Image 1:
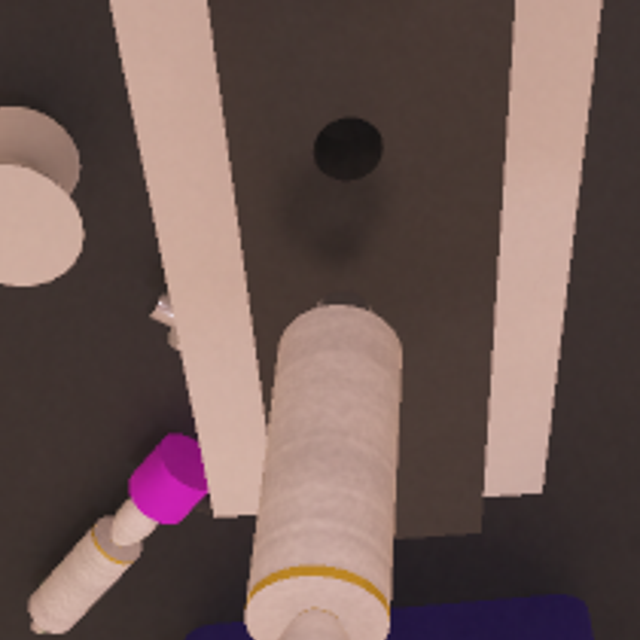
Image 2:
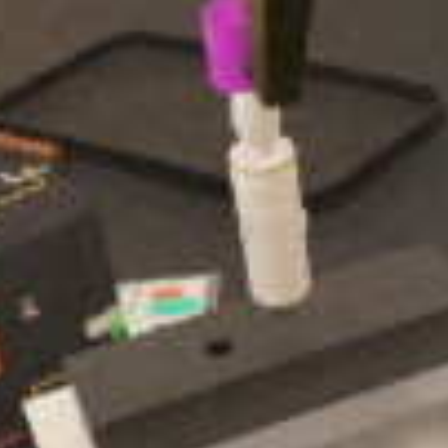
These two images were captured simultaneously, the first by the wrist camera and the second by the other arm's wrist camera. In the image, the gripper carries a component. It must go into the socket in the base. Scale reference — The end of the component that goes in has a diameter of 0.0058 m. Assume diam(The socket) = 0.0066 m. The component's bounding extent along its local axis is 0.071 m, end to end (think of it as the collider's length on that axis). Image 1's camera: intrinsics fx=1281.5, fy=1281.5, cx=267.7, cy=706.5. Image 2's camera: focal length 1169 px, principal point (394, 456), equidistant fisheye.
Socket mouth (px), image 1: (348, 149)
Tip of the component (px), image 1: (343, 312)
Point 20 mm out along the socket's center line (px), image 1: (359, 292)
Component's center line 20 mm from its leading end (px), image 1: (331, 453)
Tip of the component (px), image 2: (284, 310)
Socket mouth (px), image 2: (219, 348)
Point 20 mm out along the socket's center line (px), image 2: (205, 269)
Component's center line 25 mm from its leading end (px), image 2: (270, 215)
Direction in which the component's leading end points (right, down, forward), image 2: [0.04, 0.66, 0.75]
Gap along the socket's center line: 5.2 mm
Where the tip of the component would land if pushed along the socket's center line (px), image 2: (286, 330)
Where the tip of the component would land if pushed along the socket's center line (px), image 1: (341, 279)
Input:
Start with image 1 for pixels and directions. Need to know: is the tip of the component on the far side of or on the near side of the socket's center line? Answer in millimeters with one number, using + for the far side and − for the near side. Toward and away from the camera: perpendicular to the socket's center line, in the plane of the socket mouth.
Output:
+14.8
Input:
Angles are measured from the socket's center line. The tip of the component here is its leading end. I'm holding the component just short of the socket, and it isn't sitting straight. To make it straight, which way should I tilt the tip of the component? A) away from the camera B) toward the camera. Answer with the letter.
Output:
B
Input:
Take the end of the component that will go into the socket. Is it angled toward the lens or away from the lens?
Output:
Away from the lens
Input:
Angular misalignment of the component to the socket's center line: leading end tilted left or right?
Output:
Right
